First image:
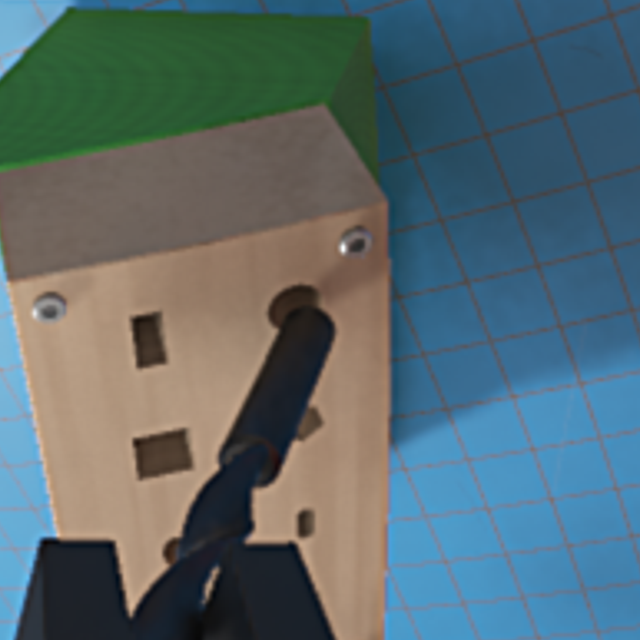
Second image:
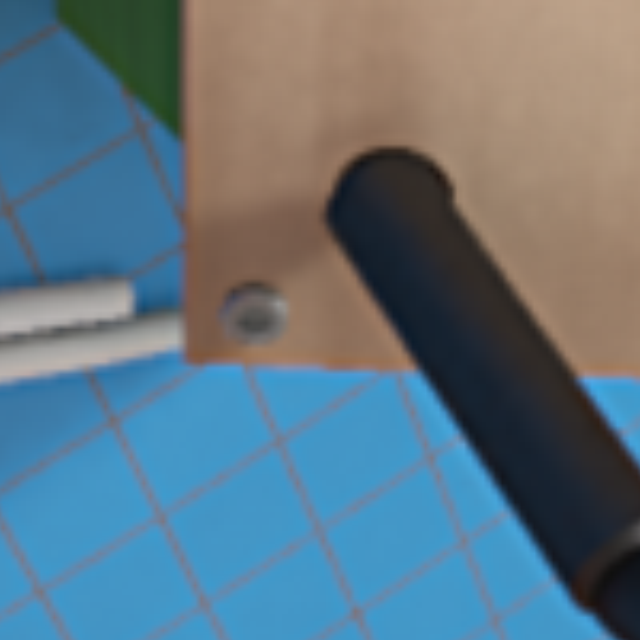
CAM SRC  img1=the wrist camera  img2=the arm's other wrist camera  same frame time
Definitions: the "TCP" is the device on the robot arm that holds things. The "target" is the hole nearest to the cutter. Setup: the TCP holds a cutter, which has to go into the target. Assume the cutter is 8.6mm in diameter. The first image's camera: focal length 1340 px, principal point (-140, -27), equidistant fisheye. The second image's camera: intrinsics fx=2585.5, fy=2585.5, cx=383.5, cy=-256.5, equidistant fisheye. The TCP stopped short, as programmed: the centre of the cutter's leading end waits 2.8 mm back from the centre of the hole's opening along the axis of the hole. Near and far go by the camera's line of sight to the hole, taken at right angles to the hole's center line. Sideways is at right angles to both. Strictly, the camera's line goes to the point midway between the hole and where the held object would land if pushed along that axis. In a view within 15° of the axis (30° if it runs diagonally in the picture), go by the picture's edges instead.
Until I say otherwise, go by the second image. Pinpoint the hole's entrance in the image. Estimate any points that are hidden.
(392, 199)
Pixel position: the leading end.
(373, 192)
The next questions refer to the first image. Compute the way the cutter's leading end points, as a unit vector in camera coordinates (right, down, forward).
[0.49, -0.22, 0.85]
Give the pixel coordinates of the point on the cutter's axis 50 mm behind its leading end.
(225, 512)
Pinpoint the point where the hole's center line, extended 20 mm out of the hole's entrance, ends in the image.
(331, 387)
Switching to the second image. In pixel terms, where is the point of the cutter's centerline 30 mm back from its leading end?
(569, 478)
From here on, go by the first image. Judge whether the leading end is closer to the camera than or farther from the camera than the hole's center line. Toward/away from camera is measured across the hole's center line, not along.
farther
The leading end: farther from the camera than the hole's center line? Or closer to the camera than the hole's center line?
farther
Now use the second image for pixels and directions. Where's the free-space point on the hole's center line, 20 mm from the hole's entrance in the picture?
(389, 351)
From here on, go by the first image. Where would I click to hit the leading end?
(309, 328)
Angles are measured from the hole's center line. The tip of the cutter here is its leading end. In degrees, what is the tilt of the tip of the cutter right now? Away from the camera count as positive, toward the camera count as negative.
+19°
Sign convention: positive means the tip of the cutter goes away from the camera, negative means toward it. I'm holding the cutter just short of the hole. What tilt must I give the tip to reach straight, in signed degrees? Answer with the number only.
-19
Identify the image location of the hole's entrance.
(295, 308)
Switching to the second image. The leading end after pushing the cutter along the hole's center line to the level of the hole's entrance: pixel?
(374, 173)
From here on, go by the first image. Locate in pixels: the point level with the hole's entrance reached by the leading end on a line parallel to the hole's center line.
(305, 317)
